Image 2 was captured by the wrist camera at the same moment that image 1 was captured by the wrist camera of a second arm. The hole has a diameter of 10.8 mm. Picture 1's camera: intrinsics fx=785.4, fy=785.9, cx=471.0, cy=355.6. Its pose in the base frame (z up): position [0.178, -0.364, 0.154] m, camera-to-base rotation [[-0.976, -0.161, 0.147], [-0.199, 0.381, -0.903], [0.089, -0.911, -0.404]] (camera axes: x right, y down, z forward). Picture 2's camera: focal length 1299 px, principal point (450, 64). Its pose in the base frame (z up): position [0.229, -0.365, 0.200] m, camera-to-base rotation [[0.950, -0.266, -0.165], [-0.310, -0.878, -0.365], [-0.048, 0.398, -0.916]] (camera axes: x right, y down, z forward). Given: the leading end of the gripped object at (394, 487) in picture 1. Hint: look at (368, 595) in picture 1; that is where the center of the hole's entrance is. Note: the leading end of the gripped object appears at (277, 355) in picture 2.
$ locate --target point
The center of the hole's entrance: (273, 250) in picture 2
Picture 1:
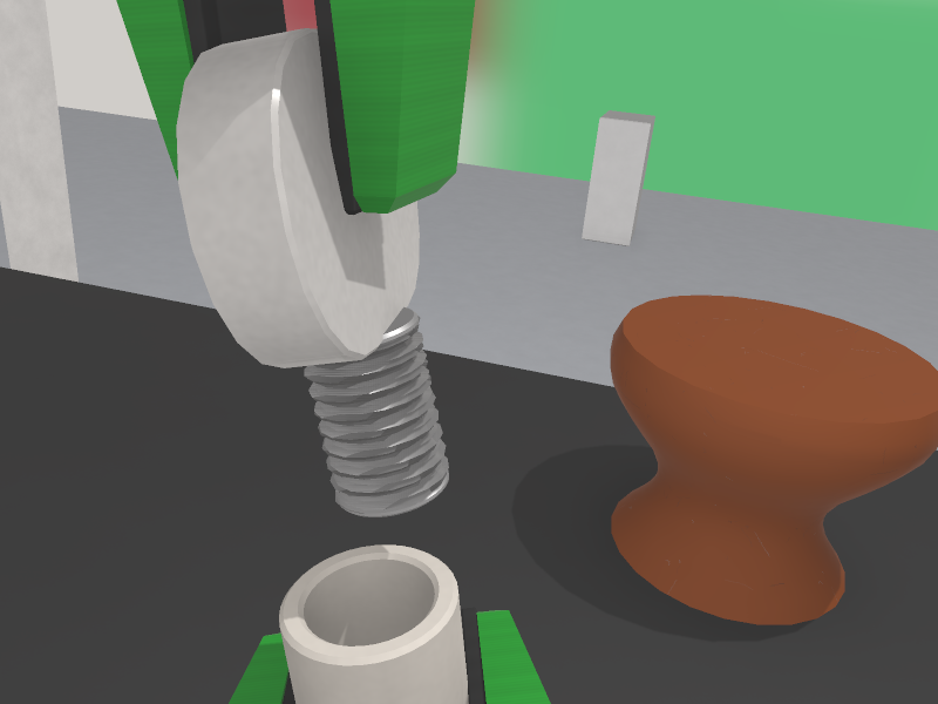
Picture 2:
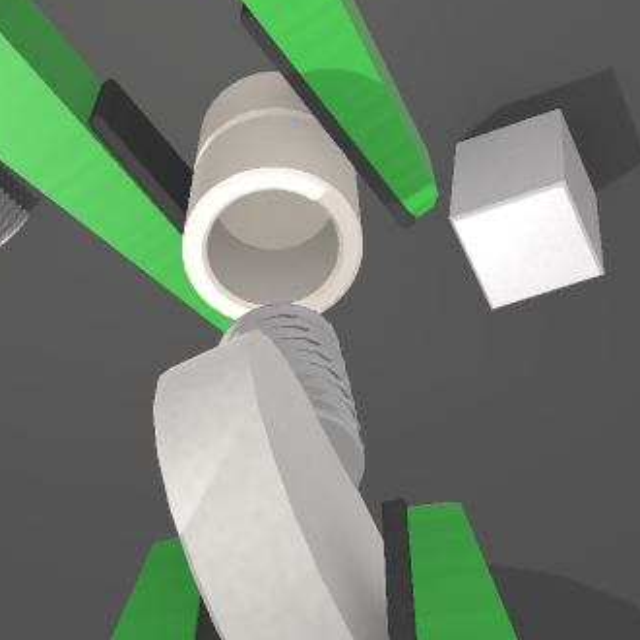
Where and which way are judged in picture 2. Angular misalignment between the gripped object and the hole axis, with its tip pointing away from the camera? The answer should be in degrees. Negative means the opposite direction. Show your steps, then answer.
If it were straight, the gripped object would be seen about 33° from end-on
It's seen about 32° from end-on
Its back end leans 33 - 32 = 1° closer to the camera, so its tip points farther from the camera
=> 1
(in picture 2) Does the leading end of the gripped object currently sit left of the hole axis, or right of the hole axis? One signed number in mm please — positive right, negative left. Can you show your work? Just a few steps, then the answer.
Tip at (277, 355), hole at (273, 250)
Gap along the axis ≈ 7.2 mm
Pushed straight in, it lands at (278, 307)
Its miss has a component of 7.0 px right
Scale that way ≈ 12.16 px/mm
Offset = 7.0 / 12.16 = 0.6 mm
=> 0.6
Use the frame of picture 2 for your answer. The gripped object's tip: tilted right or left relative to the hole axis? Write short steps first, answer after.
Tip at (277, 355)
20 mm back along its center line: (303, 522)
If it were straight, that would be at (274, 528)
The difference has a component of 29.1 px right
At about 15.68 px/mm, that's 29.1 / 15.68 = 1.9 mm
Its back end leans asin(1.9 / 20) = 5° that way, so its tip points left
=> left
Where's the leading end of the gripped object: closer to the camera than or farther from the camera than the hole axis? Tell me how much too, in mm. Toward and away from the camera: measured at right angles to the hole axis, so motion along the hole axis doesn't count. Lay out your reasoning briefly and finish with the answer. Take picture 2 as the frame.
Picture 2: tip at (277, 355), hole at (273, 250)
Picture 1: tip at (394, 487), hole at (368, 595)
Let g be the gap along the axis, d the offset away from picture 2's camera, and s the offset to the right in picture 2
s ≈ 0.6 mm
In picture 2 it looks 8.1 mm out along the axis: 0.48 g + 0.88 d = 8.1
In picture 1 it looks 8.2 mm out along the axis: 0.79 g + 0.42 d + 0.44 s = 8.2
Solving: g = 7.3 mm, d = 5.2 mm
=> farther, 5.2 mm
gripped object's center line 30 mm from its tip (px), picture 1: (312, 124)
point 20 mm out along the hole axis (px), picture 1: (334, 373)
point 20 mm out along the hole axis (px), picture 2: (268, 392)
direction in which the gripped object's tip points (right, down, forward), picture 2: [-0.20, -0.33, 0.92]
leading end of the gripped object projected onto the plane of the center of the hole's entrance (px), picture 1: (403, 558)
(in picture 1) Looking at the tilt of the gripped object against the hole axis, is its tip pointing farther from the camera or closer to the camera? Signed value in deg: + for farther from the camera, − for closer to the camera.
-3
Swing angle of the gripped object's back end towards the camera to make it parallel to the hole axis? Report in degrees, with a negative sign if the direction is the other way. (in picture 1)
3
